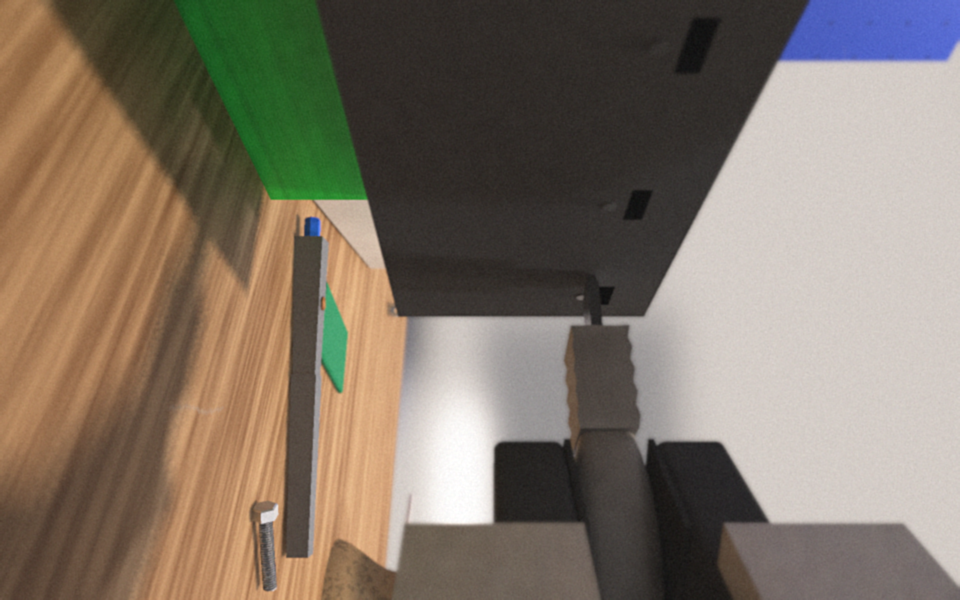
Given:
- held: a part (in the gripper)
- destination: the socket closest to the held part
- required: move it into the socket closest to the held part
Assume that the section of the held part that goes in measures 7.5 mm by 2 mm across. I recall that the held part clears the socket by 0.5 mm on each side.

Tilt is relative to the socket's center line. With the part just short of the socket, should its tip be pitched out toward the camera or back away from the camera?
Out toward the camera

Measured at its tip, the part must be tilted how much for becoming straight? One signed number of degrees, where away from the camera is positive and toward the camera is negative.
-6°

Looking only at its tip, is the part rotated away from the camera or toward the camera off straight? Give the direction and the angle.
Away from the camera, 6°

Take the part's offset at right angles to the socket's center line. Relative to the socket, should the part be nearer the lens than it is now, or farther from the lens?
Farther

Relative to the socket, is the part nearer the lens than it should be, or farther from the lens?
Nearer

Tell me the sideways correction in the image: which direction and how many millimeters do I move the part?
Right, 3 mm
